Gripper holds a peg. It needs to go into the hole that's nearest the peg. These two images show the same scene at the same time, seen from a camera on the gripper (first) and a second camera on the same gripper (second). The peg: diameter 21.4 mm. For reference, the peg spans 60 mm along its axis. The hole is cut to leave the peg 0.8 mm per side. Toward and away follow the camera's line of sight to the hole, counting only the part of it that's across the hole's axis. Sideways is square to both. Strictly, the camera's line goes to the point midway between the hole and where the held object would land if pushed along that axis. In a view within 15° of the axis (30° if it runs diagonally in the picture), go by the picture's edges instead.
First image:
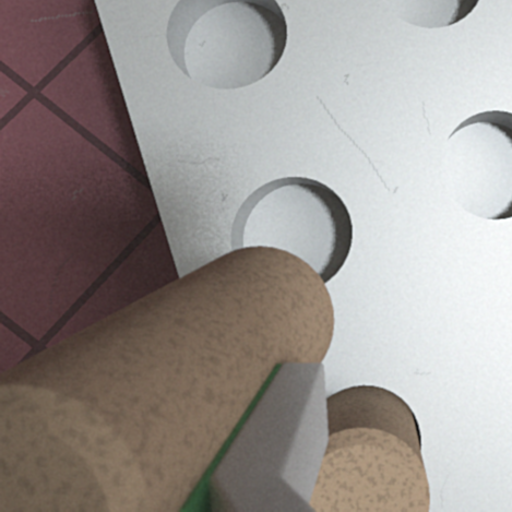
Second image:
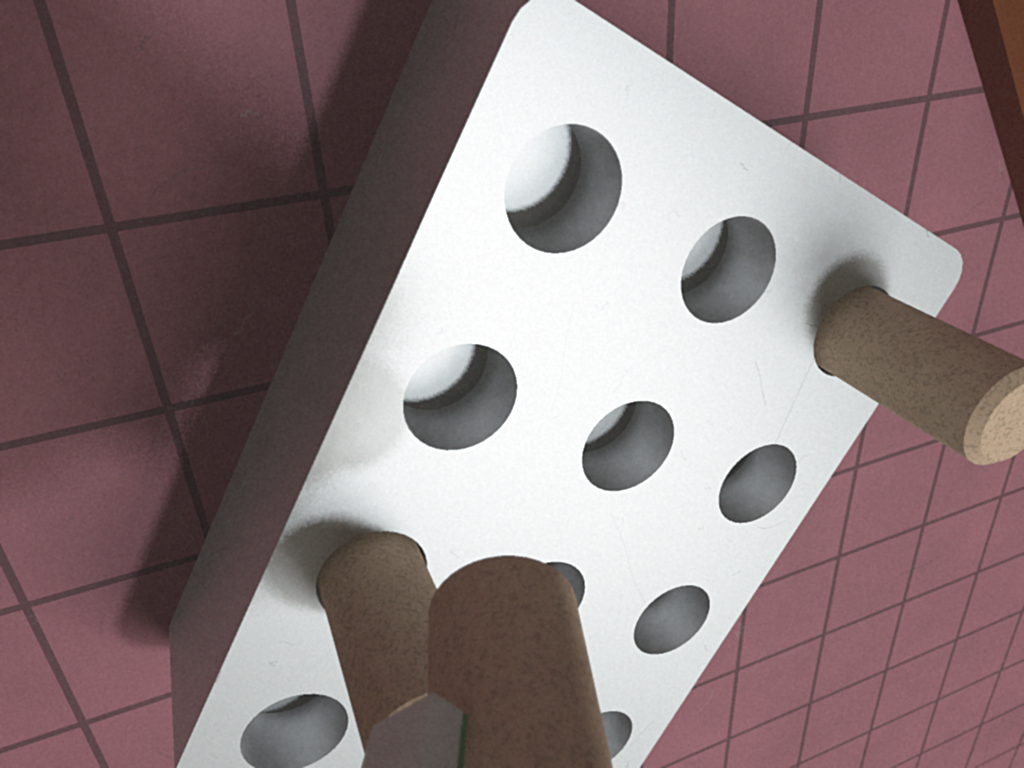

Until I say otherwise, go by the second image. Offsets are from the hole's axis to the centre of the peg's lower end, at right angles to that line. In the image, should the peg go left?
No

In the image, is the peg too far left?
Yes

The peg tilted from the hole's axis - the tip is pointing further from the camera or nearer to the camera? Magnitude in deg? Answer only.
further, 8.0°

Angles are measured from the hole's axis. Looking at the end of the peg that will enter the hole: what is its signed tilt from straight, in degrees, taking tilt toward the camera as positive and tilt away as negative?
-8.0°

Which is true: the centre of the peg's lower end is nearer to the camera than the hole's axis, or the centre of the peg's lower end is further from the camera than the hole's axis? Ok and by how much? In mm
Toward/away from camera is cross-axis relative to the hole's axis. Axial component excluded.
further, 4.4 mm

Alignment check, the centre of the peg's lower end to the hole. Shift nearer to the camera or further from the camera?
nearer

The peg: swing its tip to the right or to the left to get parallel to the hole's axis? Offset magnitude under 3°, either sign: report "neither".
left

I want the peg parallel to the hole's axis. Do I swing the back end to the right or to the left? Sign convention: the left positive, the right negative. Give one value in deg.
-15.2
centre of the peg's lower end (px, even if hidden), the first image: (264,316)
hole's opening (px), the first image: (292,235)
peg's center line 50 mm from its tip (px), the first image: (68,474)
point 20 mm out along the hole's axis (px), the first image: (282,232)
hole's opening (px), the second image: (461,398)
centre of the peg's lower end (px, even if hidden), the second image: (502,603)
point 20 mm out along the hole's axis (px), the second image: (500,453)
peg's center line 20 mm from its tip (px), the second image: (513,717)
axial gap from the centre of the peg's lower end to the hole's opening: 44.4 mm
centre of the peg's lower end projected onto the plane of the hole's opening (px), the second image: (417,448)
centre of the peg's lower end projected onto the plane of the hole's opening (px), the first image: (292,302)

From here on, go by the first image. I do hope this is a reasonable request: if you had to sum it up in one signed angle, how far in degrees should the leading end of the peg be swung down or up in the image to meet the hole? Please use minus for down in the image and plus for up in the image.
-12.2°

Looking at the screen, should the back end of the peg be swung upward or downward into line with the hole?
upward

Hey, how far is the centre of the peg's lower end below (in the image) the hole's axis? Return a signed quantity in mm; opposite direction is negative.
12.8
